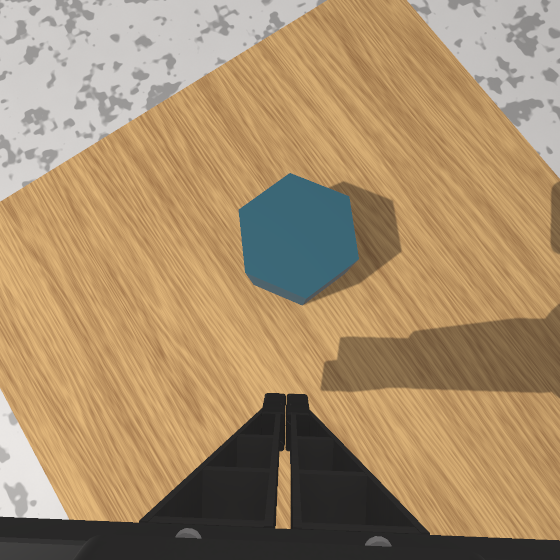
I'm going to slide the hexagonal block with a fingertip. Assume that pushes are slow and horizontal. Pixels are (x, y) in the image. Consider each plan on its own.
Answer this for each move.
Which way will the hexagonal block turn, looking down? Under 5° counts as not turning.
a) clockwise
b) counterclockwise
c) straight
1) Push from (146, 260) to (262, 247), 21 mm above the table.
c
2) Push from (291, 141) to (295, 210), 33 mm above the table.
c
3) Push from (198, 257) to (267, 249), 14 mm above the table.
c
